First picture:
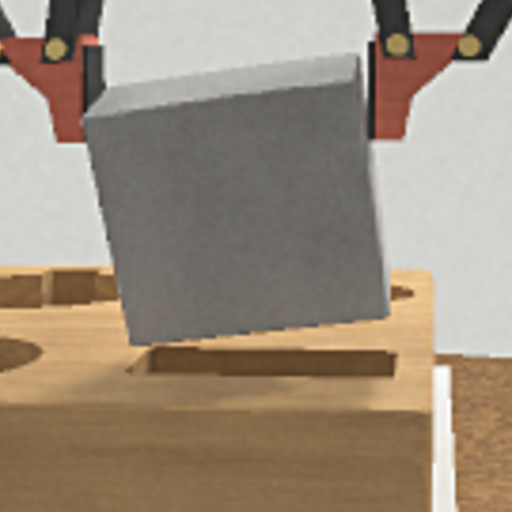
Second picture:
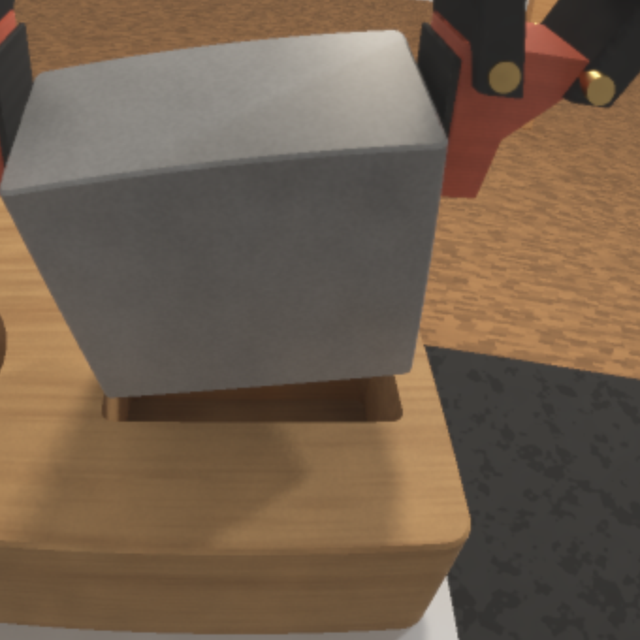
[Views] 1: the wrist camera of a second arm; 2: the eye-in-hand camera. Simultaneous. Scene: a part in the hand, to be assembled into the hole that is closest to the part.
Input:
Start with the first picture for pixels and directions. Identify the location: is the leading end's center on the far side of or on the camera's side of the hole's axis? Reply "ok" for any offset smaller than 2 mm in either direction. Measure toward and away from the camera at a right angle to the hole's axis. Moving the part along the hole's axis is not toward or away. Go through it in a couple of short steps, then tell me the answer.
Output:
The first picture: leading end at (263, 308), hole at (264, 361)
The second picture: leading end at (253, 323), hole at (251, 365)
Let g be the gap along the axis, d the offset away from the first picture's camera, and s the offset to the right in the first picture
s ≈ -0.2 mm
In the first picture it looks 12.3 mm out along the axis: 0.98 g + 0.2 d = 12.3
In the second picture it looks 8.3 mm out along the axis: 0.71 g + 0.69 d + 0.12 s = 8.3
Solving: g = 12.8 mm, d = -1.1 mm
So: ok
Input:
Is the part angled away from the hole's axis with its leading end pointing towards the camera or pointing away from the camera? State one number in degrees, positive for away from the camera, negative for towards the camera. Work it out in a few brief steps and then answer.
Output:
If it were straight, the part would be seen about 80° from end-on
It's seen about 69° from end-on
Its tail end leans 80 - 69 = 11° towards the camera, so its leading end points away from the camera
So: 11
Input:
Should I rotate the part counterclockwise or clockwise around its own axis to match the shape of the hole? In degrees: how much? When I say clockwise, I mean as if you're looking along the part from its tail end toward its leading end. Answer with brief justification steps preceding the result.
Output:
Across its leading end, its midline runs from (142, 323) to (388, 295)
Matched to the hole, that would run from (142, 322) to (388, 295)
So it's rolled about 0°
So: 0°
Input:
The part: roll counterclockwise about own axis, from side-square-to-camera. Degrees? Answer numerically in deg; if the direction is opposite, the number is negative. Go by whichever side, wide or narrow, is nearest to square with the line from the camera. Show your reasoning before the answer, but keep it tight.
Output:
Across its leading end, its midline runs from (142, 323) to (388, 295)
Square to the camera, that would run from (140, 330) to (387, 288)
So it's rolled about 9° clockwise
So: -9
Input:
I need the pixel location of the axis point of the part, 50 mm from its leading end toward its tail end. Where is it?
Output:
(227, 102)
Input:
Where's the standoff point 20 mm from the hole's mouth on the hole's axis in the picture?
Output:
(264, 277)
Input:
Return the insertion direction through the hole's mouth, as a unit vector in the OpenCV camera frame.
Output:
[0.01, 0.95, 0.31]
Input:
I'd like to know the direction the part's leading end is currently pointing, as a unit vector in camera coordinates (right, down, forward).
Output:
[0.16, 0.86, 0.49]
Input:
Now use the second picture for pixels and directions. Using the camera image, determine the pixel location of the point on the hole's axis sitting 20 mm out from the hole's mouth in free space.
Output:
(254, 291)
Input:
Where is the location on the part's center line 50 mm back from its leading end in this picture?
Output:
(219, 121)
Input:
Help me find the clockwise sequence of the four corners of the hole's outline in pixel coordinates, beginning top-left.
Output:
(118, 316), (380, 317), (405, 421), (99, 420)
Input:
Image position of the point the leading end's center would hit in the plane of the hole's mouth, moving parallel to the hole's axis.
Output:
(251, 369)
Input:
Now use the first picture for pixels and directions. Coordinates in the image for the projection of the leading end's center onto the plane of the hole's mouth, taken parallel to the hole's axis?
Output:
(264, 362)
